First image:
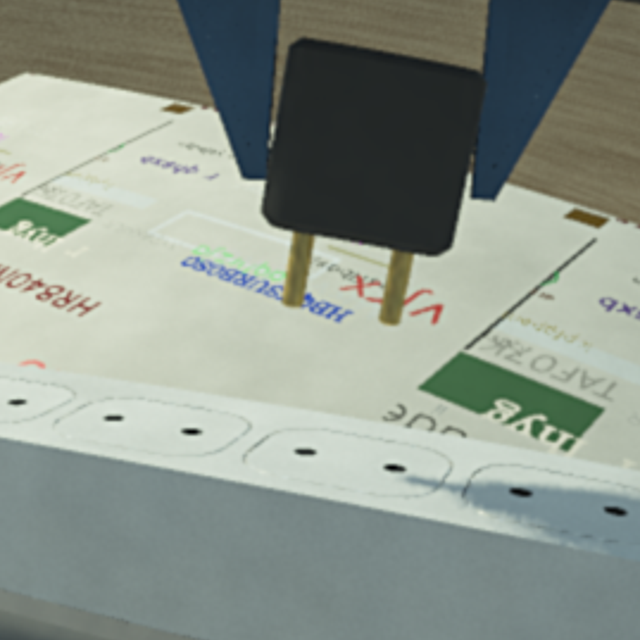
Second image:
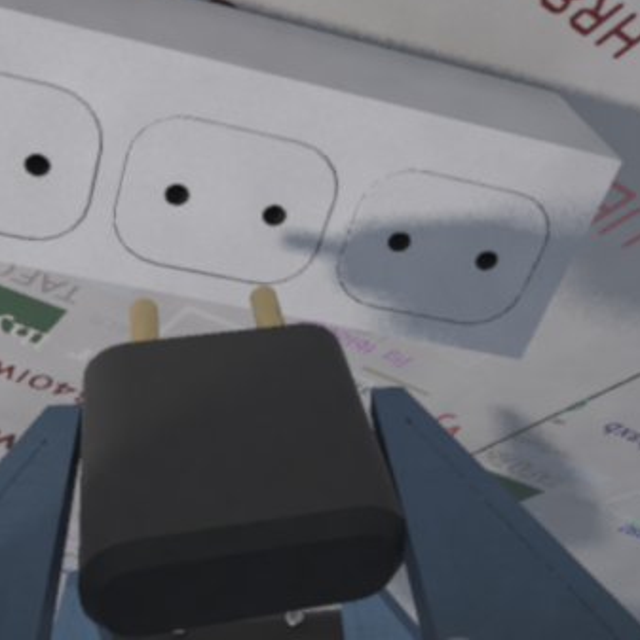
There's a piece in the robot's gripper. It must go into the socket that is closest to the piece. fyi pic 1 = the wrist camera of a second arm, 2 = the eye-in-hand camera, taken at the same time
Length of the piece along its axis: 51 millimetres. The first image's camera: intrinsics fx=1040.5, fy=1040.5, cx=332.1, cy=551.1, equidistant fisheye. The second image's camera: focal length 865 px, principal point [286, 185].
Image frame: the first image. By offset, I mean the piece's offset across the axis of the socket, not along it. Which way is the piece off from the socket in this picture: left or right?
left
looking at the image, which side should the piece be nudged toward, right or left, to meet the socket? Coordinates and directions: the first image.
right
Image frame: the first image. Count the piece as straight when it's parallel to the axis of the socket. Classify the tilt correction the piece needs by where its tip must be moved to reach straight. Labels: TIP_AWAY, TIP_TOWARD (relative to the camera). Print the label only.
TIP_TOWARD
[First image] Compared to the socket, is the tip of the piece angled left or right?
Left.
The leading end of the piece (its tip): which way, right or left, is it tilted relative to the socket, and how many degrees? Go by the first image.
Left, 6°
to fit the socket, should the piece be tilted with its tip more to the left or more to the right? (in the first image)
right
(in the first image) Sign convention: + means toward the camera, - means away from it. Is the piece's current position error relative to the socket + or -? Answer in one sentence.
The error is +.
